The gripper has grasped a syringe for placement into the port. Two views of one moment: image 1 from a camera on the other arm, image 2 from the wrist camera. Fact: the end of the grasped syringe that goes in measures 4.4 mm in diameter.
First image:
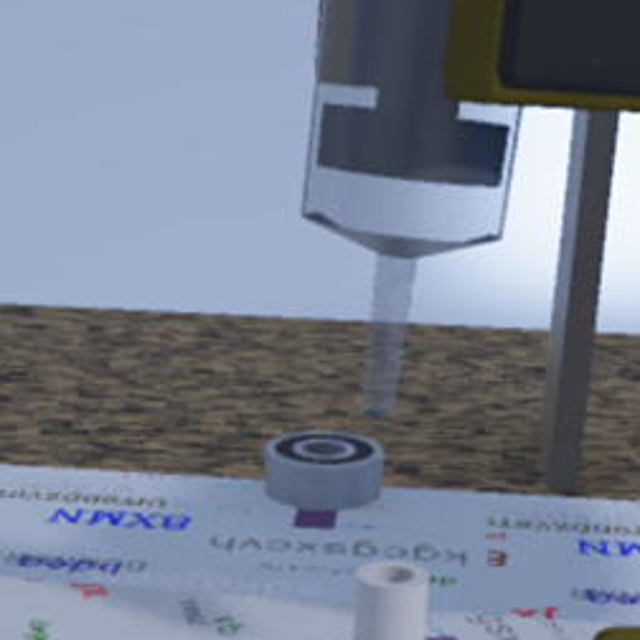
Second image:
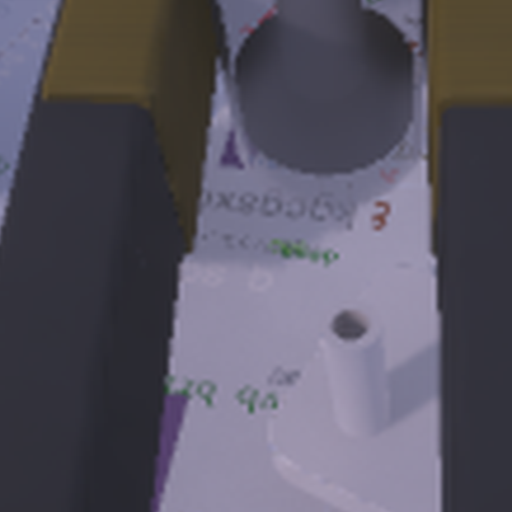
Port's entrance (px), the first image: (392, 574)
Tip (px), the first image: (376, 414)
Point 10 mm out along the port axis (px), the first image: (397, 494)
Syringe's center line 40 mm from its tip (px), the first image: (428, 25)
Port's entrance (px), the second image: (350, 325)
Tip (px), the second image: (338, 220)
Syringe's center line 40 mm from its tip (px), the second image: (320, 16)
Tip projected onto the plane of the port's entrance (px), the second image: (349, 305)
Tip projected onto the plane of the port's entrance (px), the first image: (367, 578)

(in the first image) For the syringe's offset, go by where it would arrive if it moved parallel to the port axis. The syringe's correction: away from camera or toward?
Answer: Away from the camera.

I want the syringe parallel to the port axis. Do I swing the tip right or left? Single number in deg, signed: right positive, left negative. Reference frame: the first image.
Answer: 4

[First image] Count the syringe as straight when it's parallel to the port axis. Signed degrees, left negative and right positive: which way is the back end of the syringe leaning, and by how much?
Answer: +4°

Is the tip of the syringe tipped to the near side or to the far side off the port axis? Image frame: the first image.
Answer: Near side

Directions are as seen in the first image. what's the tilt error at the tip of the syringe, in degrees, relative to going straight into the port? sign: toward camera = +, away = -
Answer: +5°

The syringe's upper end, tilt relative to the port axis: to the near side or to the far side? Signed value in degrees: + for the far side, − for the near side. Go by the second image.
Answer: -6
